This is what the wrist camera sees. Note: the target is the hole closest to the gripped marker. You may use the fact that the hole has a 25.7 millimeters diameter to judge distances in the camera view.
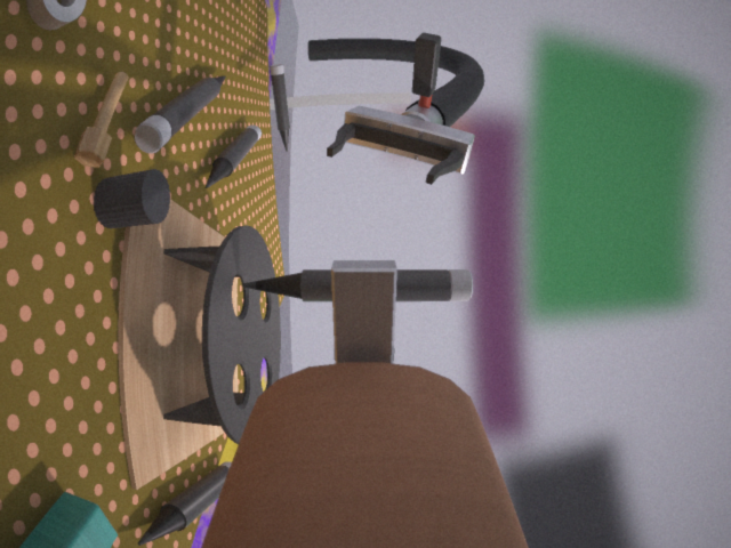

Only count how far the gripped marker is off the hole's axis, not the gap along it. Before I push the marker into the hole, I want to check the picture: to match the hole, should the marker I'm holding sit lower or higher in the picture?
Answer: lower

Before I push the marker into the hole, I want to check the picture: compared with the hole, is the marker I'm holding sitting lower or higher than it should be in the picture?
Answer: higher
